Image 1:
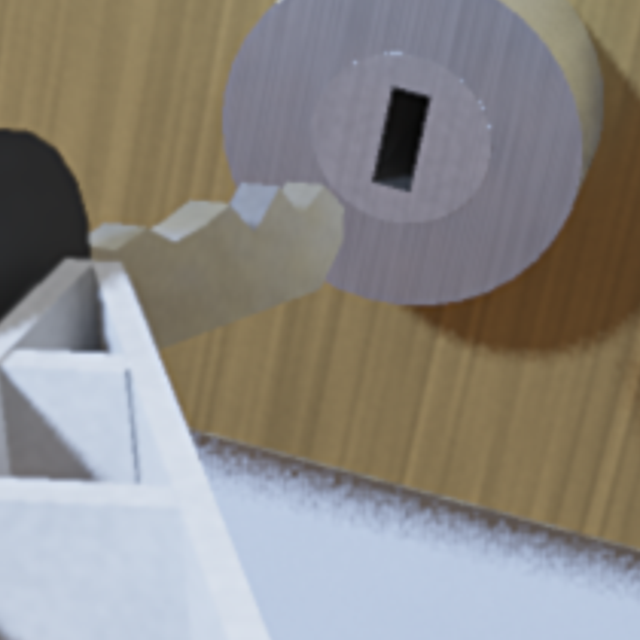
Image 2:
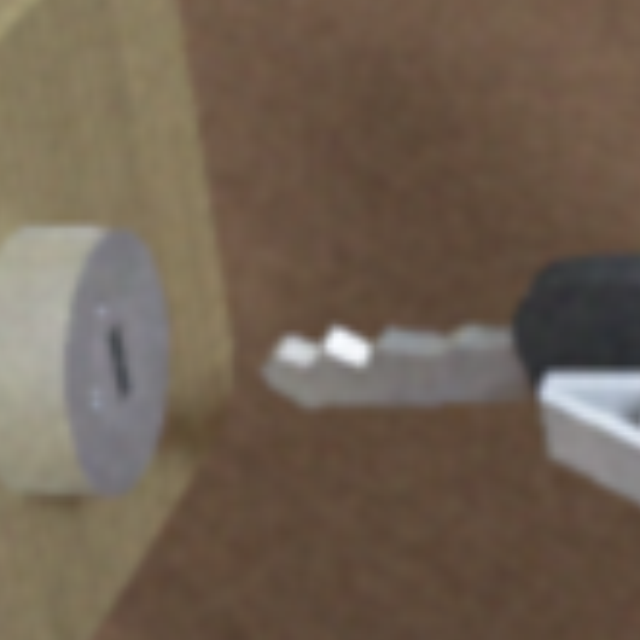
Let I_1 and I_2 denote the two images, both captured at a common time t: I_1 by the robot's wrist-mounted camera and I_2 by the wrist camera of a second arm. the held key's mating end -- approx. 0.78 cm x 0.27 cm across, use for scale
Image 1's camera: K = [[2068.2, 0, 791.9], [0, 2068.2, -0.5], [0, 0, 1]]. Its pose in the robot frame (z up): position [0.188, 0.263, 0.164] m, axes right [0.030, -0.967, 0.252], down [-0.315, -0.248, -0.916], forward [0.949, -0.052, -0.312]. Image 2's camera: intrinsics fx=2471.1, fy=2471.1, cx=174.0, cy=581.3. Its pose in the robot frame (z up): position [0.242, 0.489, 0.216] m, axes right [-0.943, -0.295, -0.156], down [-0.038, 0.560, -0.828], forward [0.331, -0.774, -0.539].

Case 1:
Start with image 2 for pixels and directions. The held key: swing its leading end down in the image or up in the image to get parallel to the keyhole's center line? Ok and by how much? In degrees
3° up

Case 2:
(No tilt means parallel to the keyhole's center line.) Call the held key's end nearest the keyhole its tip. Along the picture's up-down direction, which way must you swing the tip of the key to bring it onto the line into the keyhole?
Upward

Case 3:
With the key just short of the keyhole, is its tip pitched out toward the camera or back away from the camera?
Back away from the camera

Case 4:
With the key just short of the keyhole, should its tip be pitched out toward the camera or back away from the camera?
Out toward the camera

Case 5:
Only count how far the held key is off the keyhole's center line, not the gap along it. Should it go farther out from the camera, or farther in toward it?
Farther out from the camera, 1.1 mm.

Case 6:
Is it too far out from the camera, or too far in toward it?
Too far in toward the camera, 1.1 mm.

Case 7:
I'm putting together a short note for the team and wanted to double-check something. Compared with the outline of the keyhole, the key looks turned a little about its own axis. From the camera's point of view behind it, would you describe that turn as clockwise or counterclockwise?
Counterclockwise

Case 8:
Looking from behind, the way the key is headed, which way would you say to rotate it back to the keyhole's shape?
Clockwise.
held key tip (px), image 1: (325, 222)
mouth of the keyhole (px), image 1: (401, 139)
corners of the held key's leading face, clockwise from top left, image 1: (307, 203), (343, 207), (342, 241), (306, 237)
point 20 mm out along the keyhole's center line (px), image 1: (325, 250)
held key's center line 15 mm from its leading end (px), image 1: (209, 258)
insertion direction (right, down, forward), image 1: [0.07, -0.30, 0.95]
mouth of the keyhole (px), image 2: (119, 363)
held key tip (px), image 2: (272, 369)
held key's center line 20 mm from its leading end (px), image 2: (439, 363)
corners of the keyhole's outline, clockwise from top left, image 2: (117, 321), (130, 390), (120, 405), (107, 336)
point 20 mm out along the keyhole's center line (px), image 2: (302, 369)
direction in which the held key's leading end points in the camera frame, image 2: [-0.77, -0.03, 0.64]
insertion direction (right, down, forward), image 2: [-0.93, -0.06, 0.36]
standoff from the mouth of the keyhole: 0.0171 m
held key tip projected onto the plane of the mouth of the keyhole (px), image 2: (115, 364)
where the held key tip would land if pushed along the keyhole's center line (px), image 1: (390, 130)

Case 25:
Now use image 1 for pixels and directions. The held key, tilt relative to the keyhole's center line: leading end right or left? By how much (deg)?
10° right
